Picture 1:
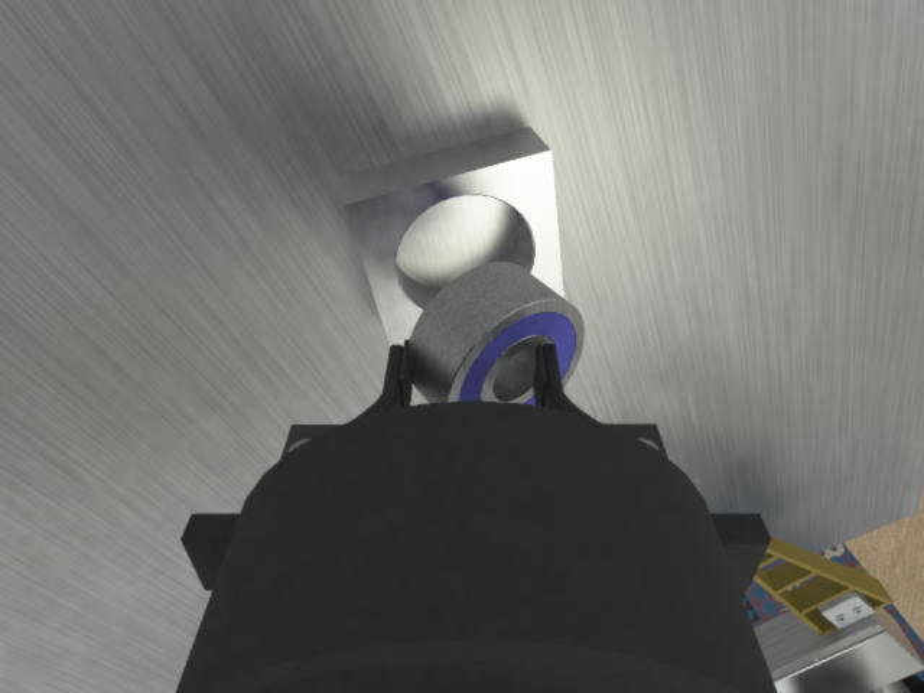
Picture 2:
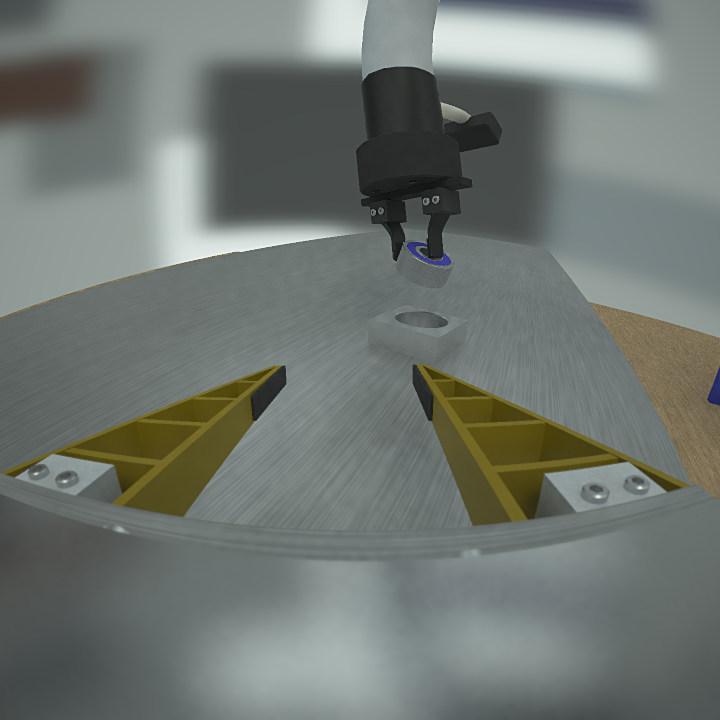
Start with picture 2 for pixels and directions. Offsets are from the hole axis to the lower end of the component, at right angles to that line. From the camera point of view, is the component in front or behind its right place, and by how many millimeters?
Behind, 3 mm

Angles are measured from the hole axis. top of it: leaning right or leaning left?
right

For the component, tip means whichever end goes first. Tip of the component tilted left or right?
Left

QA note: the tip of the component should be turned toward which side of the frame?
Right

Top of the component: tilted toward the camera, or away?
Toward

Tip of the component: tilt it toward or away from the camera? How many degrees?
Toward, 15°

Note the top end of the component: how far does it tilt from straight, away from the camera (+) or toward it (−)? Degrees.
-15°

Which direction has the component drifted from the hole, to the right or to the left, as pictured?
It has drifted to the left.

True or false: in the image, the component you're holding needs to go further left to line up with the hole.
False

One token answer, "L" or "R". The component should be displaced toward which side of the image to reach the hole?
R
